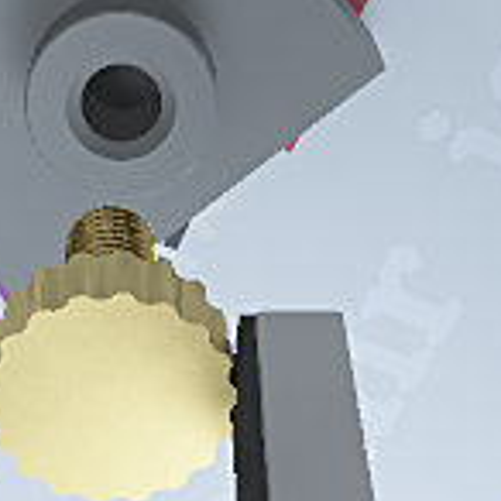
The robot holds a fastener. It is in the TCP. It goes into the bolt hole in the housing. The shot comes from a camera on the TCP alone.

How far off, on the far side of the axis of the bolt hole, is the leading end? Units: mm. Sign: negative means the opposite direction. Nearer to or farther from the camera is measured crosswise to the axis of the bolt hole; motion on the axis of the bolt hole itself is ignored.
-0.8

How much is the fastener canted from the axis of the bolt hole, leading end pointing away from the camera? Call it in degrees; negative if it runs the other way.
-4.8

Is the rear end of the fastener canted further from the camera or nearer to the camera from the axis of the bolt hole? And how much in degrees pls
Further, 4.8°
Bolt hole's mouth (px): [120, 107]
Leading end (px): [110, 243]
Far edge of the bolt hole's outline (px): [118, 147]
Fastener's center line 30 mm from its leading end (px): [110, 398]
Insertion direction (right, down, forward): [0.03, -0.52, 0.86]
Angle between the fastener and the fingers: 20.0°
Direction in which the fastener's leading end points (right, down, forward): [0.00, -0.59, 0.81]
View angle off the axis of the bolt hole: 18.8°
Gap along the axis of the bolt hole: 47.8 mm
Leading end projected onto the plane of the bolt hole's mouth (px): [121, 102]
